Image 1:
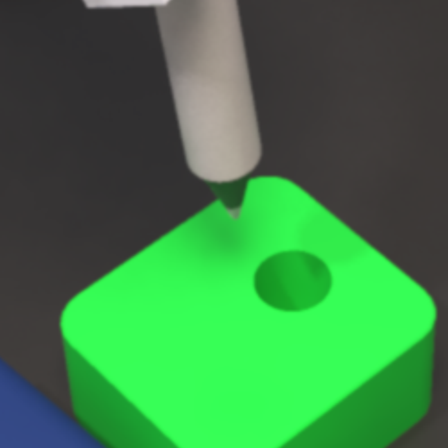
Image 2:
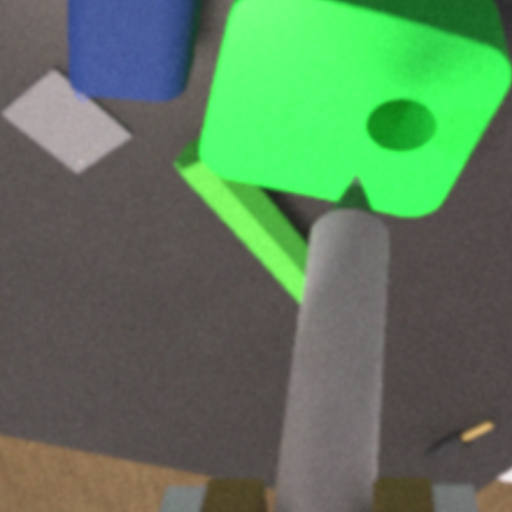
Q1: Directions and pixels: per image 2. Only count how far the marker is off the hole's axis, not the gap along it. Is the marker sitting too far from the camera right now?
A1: No

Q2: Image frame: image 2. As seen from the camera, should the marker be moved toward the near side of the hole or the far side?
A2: far

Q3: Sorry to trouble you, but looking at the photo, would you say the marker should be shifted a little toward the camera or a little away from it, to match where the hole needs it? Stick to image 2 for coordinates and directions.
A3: away

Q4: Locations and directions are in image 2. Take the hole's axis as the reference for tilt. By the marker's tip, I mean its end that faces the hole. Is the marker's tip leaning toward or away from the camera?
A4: It's leaning away from the camera.

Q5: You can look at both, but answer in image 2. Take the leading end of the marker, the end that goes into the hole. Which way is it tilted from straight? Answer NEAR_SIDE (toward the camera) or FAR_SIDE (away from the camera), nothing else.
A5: FAR_SIDE

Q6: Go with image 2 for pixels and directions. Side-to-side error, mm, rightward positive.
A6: -9.9 mm

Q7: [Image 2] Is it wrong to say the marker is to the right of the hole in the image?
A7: Yes

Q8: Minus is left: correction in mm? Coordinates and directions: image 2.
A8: 9.9 mm

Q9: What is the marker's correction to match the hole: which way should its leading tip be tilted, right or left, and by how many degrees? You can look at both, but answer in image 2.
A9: Left, 3 degrees
